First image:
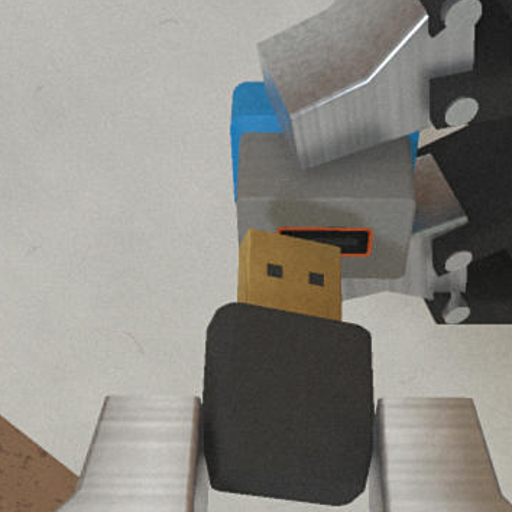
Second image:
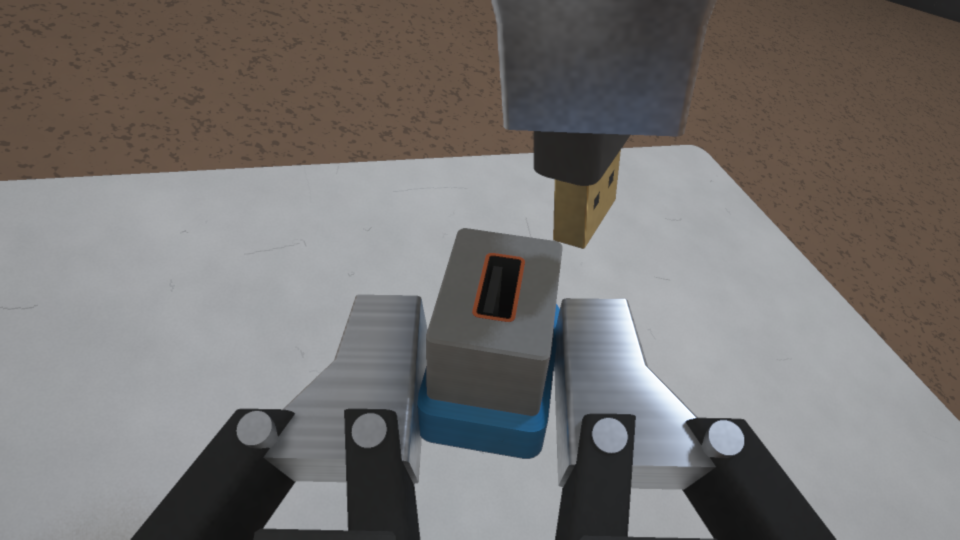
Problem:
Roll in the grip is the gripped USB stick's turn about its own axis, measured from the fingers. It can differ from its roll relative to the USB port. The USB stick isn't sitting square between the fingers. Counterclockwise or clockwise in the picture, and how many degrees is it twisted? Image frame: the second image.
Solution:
Clockwise, 19°
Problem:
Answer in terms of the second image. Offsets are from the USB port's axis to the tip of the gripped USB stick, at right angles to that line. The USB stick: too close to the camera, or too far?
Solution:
Too far
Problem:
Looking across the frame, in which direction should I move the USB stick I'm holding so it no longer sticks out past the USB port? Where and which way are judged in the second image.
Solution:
To the left.
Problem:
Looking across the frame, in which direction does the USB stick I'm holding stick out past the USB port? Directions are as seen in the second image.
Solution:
To the right.
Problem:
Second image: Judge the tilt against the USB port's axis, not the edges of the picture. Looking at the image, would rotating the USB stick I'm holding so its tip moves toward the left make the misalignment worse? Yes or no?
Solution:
No
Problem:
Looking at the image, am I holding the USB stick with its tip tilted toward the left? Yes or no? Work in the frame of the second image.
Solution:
No
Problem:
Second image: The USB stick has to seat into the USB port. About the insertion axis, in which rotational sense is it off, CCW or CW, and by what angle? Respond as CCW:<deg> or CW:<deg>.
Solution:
CW:19
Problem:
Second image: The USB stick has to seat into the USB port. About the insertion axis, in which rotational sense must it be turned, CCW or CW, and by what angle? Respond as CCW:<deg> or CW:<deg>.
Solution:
CCW:19
